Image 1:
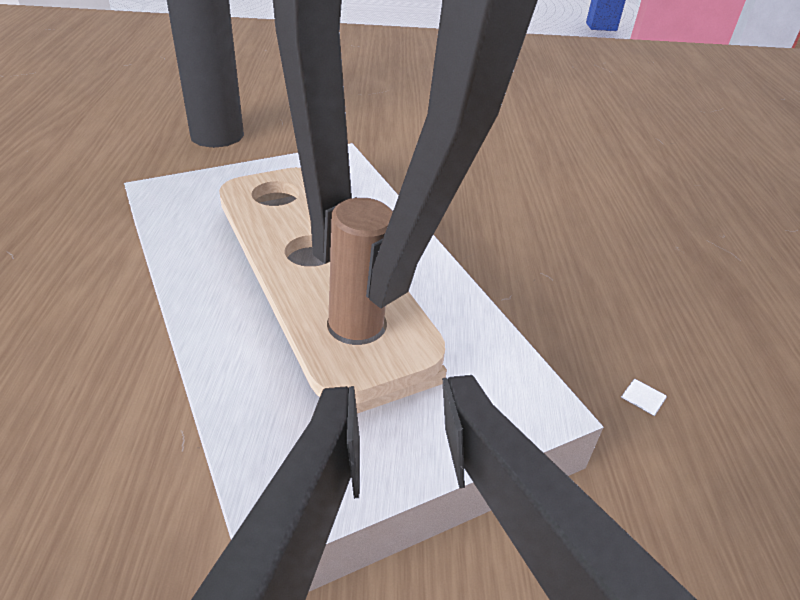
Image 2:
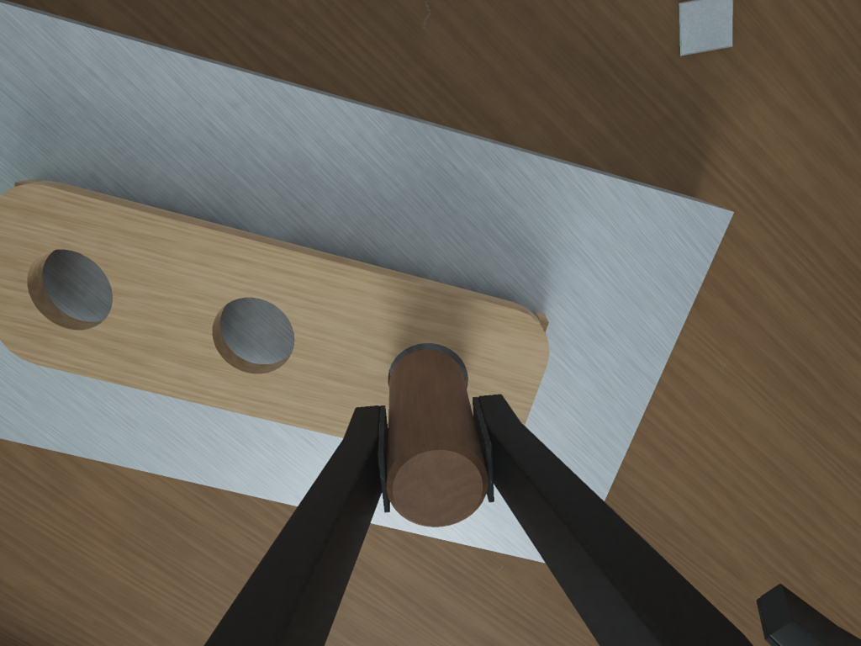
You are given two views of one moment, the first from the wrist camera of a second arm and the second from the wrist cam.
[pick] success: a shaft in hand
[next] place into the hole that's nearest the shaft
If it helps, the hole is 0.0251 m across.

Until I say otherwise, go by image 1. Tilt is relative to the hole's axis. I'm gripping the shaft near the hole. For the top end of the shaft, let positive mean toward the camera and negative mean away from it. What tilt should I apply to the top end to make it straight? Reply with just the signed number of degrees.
-3

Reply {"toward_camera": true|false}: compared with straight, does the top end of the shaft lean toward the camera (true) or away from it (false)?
{"toward_camera": true}

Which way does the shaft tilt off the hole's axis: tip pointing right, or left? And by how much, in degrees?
3° left

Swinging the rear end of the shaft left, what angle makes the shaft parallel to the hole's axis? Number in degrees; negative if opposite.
3
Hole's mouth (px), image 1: [357, 323]
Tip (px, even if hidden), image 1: [356, 321]
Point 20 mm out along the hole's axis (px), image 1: [357, 286]
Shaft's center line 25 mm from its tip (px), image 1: [359, 277]
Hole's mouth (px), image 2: [428, 380]
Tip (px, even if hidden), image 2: [426, 382]
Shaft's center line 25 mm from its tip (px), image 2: [430, 421]
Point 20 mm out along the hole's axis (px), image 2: [426, 411]
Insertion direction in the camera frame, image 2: [0.01, -0.35, 0.94]
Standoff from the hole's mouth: 0.8 mm
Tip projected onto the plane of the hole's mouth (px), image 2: [426, 380]
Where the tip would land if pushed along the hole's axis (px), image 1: [356, 323]

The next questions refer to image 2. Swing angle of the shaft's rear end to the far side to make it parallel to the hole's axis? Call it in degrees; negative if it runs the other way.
1
